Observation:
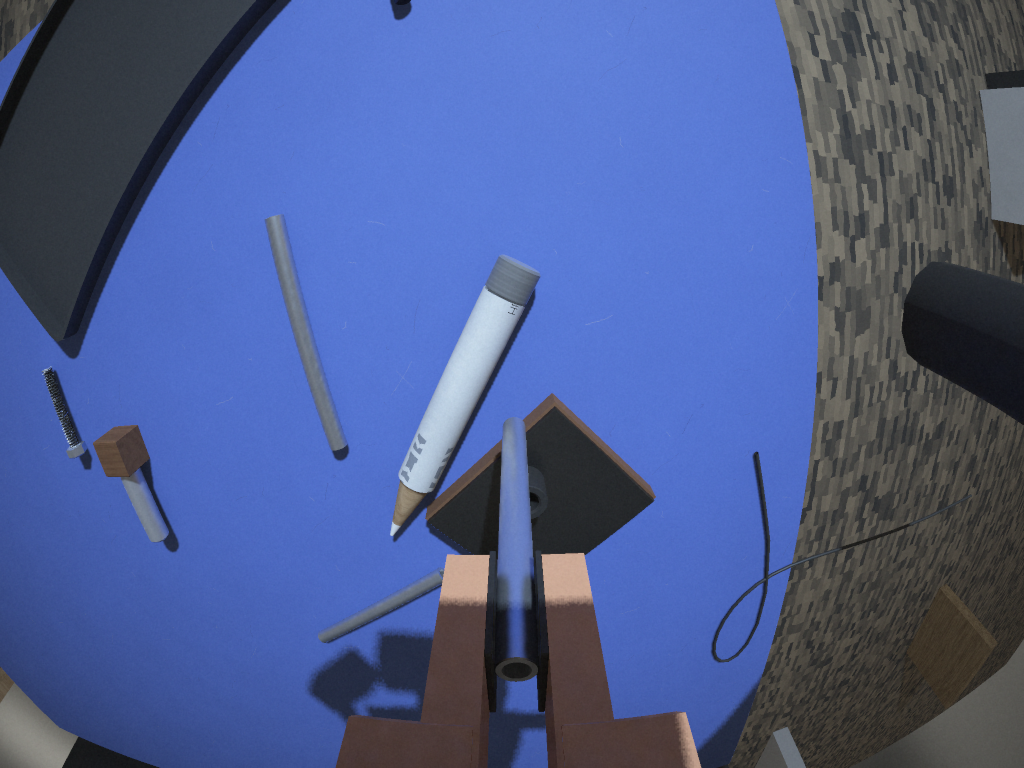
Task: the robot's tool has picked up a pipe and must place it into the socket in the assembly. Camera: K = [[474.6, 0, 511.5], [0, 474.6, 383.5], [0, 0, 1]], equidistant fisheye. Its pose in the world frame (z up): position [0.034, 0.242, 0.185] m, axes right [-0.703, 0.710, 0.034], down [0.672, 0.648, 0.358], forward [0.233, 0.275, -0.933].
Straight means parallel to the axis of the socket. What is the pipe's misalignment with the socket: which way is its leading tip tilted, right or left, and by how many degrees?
Right, 2 degrees
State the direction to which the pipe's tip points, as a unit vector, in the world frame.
[-0.02, 0.03, -1.00]
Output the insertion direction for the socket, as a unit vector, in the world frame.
[0.00, 0.00, -1.00]
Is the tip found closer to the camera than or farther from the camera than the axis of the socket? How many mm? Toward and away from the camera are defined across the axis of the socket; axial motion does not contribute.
35.4 mm closer
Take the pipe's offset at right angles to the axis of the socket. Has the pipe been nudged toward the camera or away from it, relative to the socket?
Toward it
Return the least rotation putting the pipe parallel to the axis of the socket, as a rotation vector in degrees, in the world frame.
[-1, -1, 0]
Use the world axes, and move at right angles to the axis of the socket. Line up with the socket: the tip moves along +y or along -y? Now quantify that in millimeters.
28.4 mm +y
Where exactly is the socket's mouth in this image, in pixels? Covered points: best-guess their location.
(526, 503)
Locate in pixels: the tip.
(514, 427)
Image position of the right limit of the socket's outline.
(539, 502)
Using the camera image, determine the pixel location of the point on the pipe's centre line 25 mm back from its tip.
(514, 462)
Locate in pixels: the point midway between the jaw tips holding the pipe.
(515, 584)
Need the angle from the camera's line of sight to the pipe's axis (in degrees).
26
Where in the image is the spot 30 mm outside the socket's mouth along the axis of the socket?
(532, 552)
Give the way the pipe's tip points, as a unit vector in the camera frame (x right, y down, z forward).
[0.00, -0.36, 0.93]
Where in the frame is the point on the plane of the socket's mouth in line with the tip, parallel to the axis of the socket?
(513, 425)
